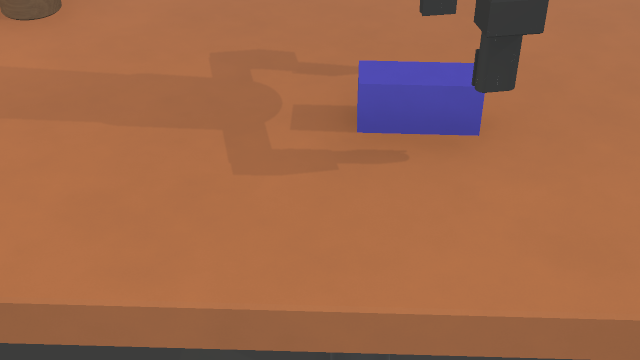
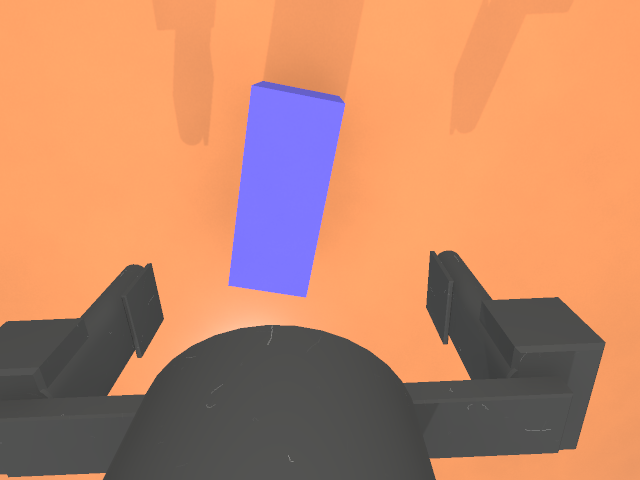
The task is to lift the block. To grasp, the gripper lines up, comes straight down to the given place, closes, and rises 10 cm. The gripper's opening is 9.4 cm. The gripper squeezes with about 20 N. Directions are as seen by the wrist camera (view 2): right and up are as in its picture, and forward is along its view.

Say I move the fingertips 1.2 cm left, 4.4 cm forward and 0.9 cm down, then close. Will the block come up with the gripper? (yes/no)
no

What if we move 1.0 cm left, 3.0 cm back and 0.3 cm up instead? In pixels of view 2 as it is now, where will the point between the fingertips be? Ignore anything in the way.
(248, 287)

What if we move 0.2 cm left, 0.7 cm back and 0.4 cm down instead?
(285, 300)
